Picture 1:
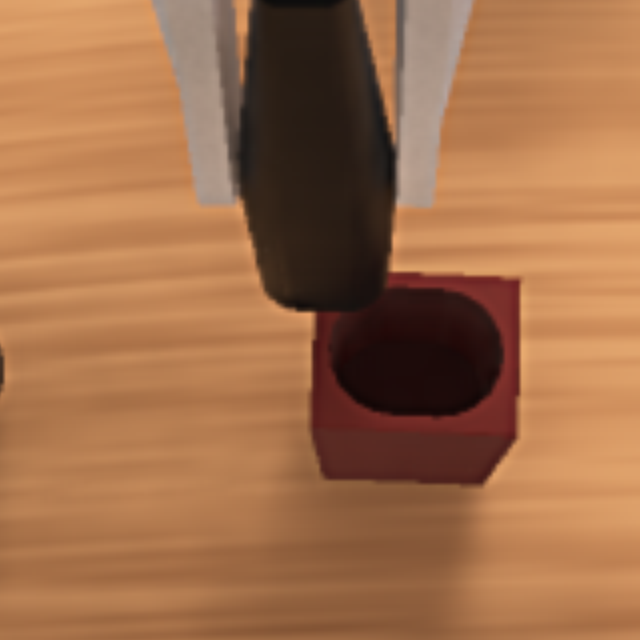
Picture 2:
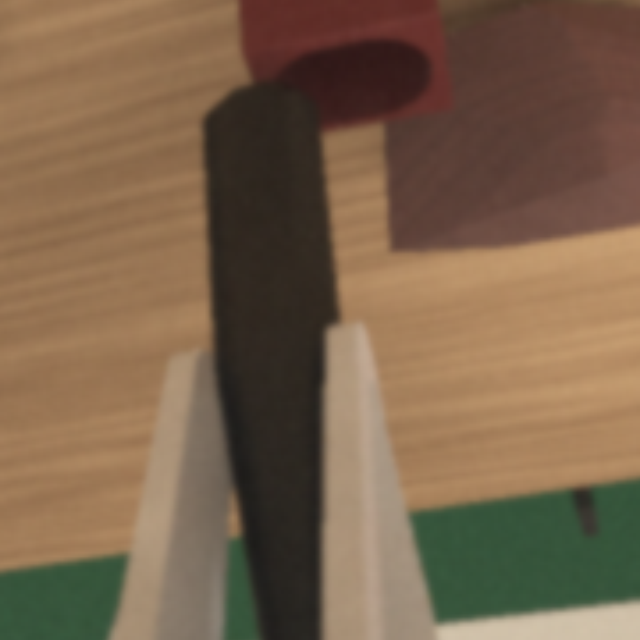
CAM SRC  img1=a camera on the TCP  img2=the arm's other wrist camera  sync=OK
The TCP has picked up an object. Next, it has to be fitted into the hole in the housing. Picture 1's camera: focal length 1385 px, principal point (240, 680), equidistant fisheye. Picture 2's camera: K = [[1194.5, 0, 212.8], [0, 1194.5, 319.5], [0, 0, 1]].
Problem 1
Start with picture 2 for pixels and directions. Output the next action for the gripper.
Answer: Shift the object 13.6 mm to the right and 6.2 mm away from the viewer. Then push it straight in.
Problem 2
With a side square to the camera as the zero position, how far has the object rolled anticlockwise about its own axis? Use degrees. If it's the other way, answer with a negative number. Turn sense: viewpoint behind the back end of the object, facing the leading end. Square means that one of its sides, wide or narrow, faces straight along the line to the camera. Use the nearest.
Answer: 12
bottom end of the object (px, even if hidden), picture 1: (324, 279)
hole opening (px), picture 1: (416, 351)
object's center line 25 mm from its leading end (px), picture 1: (320, 222)
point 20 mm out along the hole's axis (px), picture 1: (422, 317)
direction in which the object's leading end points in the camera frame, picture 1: [0.08, -0.02, 1.00]
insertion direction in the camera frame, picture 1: [0.09, -0.03, 1.00]
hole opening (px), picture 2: (351, 83)
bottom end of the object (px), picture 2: (258, 97)
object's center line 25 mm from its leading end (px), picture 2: (270, 245)
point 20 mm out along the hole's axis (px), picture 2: (364, 195)
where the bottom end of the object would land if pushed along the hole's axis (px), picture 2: (256, 66)
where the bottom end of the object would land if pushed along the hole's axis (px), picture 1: (326, 290)
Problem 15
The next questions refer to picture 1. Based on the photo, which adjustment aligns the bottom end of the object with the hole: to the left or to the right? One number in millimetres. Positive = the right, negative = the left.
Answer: 12.2
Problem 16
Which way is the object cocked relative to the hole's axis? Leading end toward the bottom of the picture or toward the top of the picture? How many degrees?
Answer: 1 degree down
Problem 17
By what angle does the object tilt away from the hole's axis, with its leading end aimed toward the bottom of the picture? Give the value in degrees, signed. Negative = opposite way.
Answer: 1
